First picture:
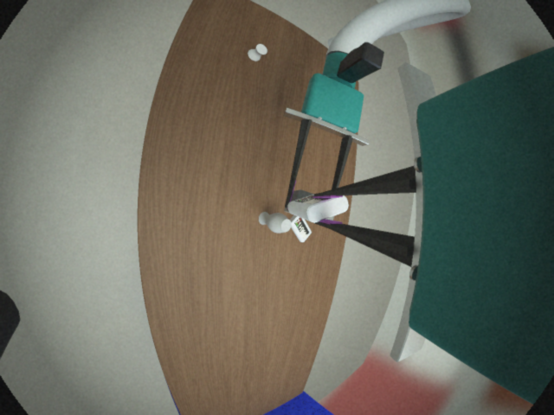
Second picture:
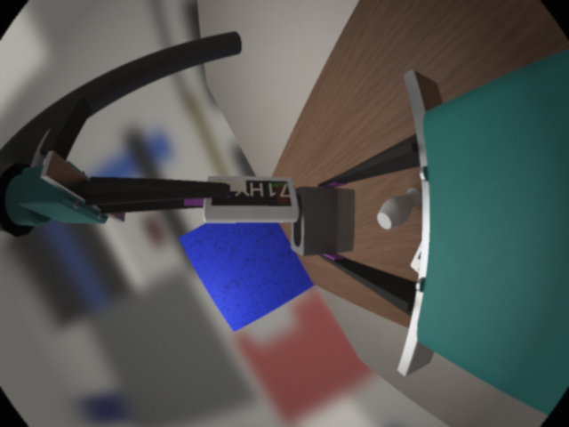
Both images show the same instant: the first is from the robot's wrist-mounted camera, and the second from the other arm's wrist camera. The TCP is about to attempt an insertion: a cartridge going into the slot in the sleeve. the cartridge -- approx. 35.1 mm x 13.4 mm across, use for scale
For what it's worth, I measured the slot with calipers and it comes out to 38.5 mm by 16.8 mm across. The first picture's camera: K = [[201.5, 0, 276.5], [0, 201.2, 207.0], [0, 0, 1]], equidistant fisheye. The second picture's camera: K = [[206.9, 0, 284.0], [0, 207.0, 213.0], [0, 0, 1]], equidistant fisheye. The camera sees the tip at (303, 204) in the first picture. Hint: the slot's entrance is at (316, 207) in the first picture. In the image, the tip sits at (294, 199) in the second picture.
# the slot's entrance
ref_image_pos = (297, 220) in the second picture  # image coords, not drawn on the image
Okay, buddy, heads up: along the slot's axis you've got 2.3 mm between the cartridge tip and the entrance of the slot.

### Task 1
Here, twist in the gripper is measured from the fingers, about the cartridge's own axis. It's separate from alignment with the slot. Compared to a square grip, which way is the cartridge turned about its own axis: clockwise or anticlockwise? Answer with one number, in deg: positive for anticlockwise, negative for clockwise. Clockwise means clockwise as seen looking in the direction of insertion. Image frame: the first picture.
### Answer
18
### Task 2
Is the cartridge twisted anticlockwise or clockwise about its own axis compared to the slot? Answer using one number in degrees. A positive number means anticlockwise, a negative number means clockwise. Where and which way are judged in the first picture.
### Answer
34
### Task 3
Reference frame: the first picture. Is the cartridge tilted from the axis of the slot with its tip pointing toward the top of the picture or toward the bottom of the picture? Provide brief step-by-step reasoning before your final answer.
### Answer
Tip at (303, 204)
50 mm back along its center line: (322, 207)
If it were straight, that would be at (323, 204)
The difference has a component of 2.6 px toward the bottom of the picture
At about 1.23 px/mm, that's 2.6 / 1.23 = 2.1 mm
Its rear end leans asin(2.1 / 50) = 2° that way, so its tip points toward the top of the picture
So: up
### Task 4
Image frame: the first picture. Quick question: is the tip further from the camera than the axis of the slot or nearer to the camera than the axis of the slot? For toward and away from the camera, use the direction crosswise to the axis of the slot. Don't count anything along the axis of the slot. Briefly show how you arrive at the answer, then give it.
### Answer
The first picture: tip at (303, 204), slot at (316, 207)
The second picture: tip at (294, 199), slot at (297, 220)
Let g be the gap along the axis, d the offset away from the first picture's camera, and s the offset downward in the first picture
s ≈ -2.6 mm
In the first picture it looks -13.4 mm out along the axis: 0.38 g + 0.93 d + 0.01 s = -13.4
In the second picture it looks 2.1 mm out along the axis: 0.94 g - 0.05 d + 0.34 s = 2.1
Solving: g = 2.4 mm, d = -15.3 mm
So: nearer
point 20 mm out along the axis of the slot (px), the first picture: (323, 207)
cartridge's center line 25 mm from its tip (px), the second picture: (259, 198)
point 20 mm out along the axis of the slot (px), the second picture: (270, 220)
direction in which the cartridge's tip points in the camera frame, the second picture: [0.97, 0.00, 0.24]
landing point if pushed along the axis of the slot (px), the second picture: (297, 199)
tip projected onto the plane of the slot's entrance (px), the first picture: (302, 204)
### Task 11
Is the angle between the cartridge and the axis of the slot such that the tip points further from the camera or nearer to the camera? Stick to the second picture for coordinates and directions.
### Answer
nearer
